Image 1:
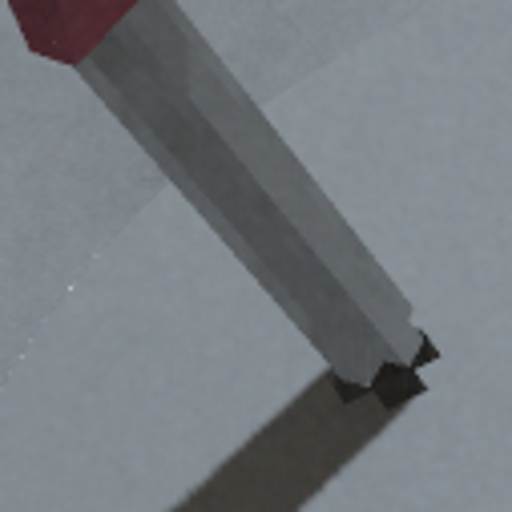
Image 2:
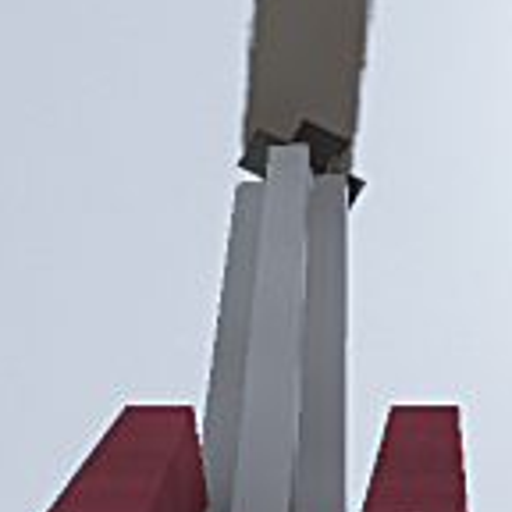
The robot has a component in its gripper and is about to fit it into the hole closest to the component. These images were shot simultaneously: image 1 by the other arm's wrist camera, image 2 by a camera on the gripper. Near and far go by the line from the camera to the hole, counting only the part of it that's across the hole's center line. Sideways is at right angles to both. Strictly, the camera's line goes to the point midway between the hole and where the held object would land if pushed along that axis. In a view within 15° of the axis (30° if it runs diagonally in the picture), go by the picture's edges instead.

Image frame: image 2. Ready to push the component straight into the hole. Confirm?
Not yet. Tilt the component's tail end 6° to the left and 14° away from the viewer, pivoting on its tip. Twist it 31° clockwise, as seen from its tail end. Then guide it straight in.
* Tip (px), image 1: x=378, y=343
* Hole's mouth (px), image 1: x=383, y=365
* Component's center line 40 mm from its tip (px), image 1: x=138, y=50
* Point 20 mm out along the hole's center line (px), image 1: x=338, y=214
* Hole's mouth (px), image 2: x=301, y=173
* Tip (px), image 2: x=293, y=195
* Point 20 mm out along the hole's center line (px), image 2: x=242, y=325
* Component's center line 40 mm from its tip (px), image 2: x=276, y=442
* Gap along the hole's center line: 3.0 mm
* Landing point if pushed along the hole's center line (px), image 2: x=300, y=175
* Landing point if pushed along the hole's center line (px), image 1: x=384, y=364
